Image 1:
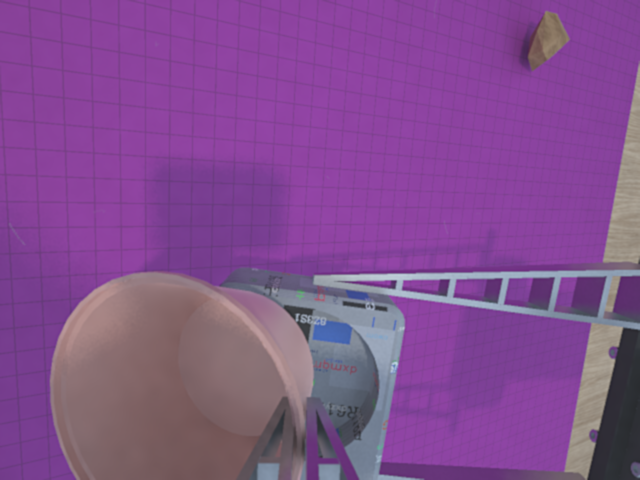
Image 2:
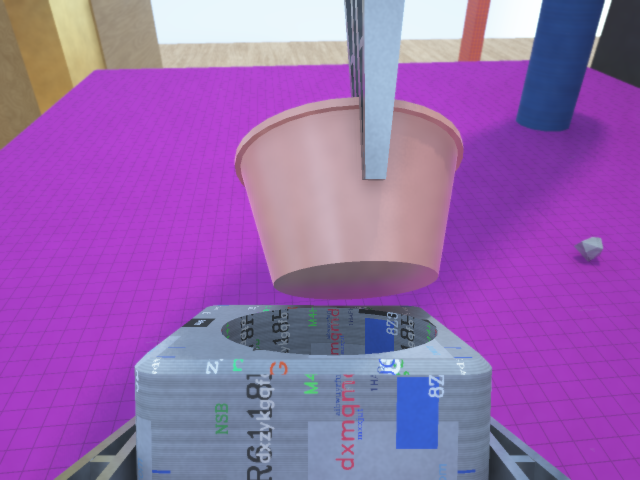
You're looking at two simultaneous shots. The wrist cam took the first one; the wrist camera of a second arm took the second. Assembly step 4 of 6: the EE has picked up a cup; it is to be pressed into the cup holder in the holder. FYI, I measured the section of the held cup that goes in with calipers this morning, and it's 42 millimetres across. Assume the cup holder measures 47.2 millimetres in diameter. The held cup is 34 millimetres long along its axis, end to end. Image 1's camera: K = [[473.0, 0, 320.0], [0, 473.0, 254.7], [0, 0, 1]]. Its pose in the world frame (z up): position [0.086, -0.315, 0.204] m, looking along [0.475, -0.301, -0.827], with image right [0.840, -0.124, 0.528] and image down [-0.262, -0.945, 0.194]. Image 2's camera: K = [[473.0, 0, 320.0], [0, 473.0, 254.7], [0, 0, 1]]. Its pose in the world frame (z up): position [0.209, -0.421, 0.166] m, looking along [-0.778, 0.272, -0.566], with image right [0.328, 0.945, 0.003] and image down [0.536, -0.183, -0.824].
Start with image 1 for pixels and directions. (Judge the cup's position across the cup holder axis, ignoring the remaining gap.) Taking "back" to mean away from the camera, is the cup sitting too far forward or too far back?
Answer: too far forward

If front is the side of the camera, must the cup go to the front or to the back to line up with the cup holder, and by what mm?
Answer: To the back, 6 mm.

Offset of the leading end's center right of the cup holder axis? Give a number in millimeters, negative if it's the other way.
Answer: -17

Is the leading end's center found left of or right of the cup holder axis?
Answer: Left

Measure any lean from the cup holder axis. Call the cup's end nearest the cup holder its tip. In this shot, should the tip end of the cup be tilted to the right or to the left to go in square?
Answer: It should be tilted to the left.

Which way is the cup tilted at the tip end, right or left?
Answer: Right
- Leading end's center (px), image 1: (241, 364)
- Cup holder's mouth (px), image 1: (299, 386)
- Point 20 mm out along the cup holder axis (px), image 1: (298, 418)
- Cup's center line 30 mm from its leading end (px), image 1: (175, 411)
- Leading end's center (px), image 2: (355, 283)
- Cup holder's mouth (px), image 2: (328, 326)
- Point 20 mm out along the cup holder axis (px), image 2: (329, 236)
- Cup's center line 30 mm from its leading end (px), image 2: (348, 177)
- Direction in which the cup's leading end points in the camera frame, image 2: [0.04, 0.96, -0.29]
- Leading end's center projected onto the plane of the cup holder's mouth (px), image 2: (354, 312)
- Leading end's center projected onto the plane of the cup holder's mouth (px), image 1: (245, 355)

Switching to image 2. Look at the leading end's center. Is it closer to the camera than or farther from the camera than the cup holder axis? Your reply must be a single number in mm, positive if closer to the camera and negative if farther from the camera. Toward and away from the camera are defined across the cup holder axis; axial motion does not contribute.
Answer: -17
